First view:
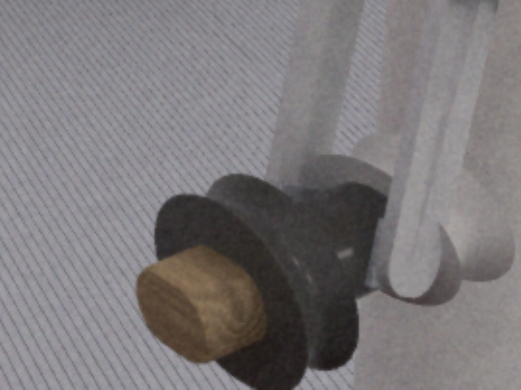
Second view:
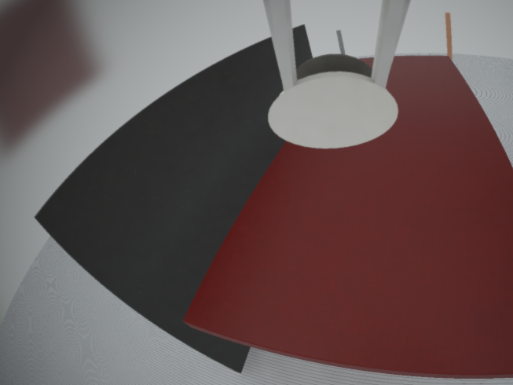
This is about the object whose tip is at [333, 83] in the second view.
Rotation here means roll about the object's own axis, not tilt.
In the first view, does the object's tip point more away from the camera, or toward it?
toward

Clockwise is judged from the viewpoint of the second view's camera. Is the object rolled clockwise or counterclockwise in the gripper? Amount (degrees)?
6° counterclockwise

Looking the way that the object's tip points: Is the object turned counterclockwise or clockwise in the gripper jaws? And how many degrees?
6° counterclockwise

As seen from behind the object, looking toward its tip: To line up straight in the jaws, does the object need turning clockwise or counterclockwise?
clockwise
